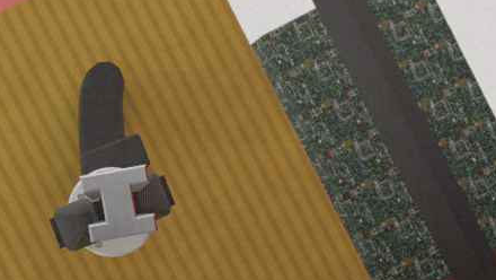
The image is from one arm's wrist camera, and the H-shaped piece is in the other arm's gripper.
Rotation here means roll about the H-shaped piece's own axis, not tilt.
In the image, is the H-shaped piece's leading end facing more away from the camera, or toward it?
toward
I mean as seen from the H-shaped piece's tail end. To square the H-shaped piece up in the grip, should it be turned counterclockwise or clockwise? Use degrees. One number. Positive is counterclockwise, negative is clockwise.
-11
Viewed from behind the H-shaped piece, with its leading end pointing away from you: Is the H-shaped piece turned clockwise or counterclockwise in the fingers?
counterclockwise
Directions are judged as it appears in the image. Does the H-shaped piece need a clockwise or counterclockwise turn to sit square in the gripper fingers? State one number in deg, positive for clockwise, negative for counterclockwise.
-11
